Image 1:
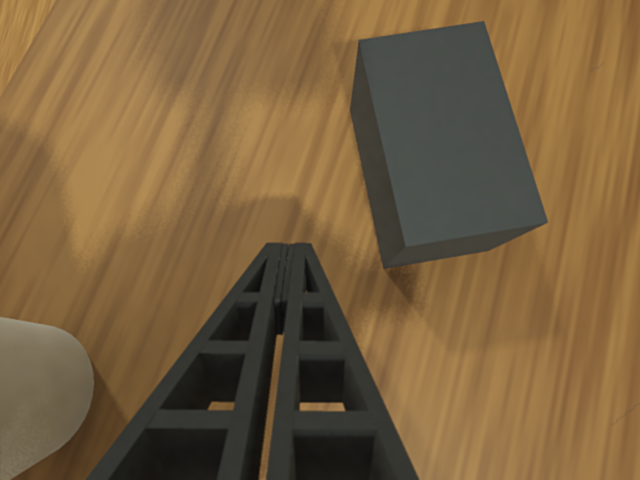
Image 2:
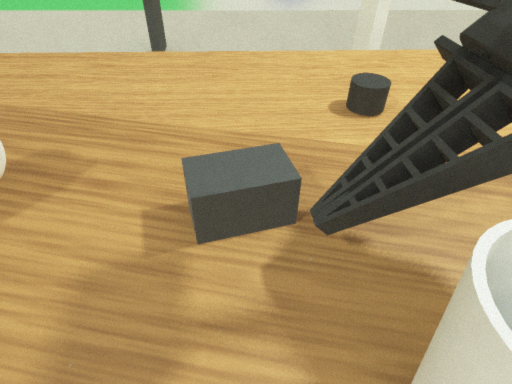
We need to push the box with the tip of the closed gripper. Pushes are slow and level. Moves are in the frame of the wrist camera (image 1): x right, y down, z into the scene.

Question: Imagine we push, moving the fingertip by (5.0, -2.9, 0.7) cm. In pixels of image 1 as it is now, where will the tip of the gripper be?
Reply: (445, 167)

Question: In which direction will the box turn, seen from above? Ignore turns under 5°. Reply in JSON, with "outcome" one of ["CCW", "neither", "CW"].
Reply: {"outcome": "CCW"}

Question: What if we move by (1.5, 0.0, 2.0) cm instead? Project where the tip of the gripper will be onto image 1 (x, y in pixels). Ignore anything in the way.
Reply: (336, 256)

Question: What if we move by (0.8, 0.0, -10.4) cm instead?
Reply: (273, 404)

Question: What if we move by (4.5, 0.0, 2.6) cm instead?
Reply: (415, 255)

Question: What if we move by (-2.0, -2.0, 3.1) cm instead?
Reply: (244, 204)

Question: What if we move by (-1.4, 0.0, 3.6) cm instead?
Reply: (262, 254)

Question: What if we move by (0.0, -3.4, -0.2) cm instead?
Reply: (289, 146)
